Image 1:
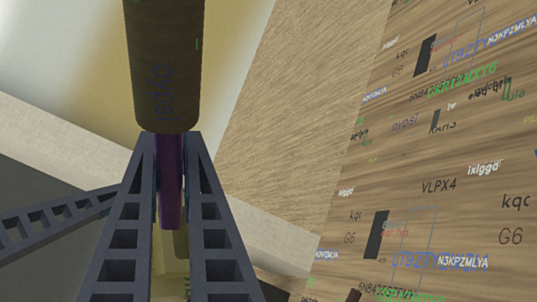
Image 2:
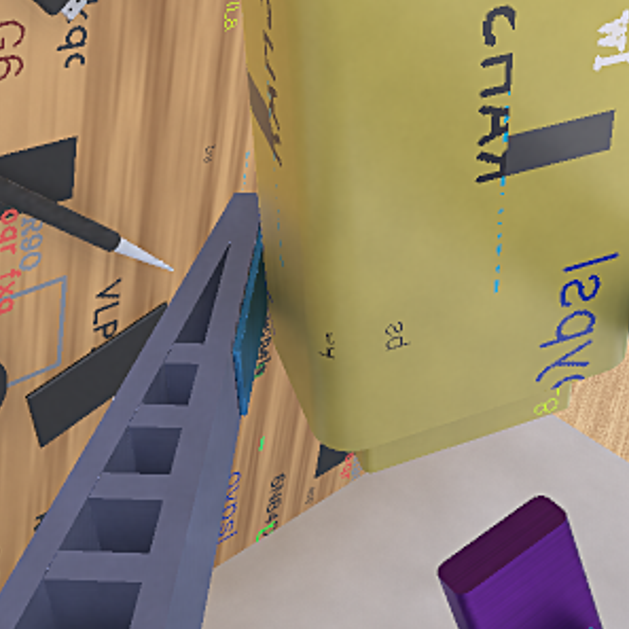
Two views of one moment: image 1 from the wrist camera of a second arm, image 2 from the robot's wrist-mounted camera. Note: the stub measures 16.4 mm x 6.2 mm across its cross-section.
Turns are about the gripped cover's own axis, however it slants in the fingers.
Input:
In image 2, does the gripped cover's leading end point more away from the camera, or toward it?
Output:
away
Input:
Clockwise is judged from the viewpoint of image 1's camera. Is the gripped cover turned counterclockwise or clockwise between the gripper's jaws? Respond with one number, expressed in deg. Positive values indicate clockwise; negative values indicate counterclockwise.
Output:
25
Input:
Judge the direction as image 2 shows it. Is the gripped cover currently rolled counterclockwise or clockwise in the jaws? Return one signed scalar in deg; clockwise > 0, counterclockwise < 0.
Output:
-25
